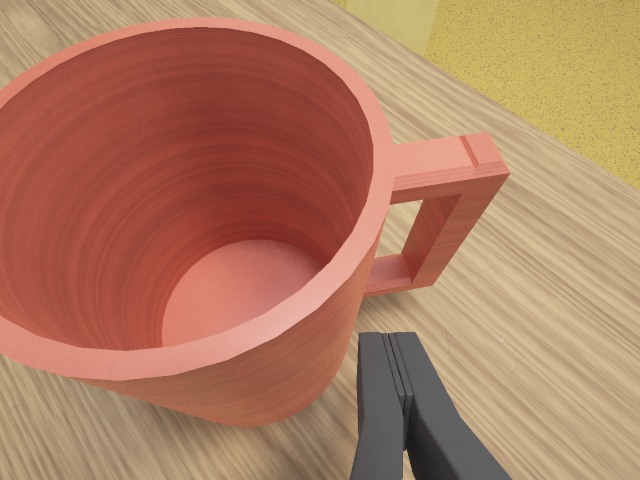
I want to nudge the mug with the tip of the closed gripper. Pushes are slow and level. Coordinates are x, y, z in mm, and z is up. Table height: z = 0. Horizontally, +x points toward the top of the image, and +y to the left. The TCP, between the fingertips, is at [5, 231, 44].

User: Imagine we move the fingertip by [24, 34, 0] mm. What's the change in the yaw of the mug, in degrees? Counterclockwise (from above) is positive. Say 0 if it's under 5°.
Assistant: 0

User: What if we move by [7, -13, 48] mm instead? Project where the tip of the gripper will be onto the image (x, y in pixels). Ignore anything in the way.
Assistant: [516, 243]

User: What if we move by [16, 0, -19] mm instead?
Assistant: [371, 319]
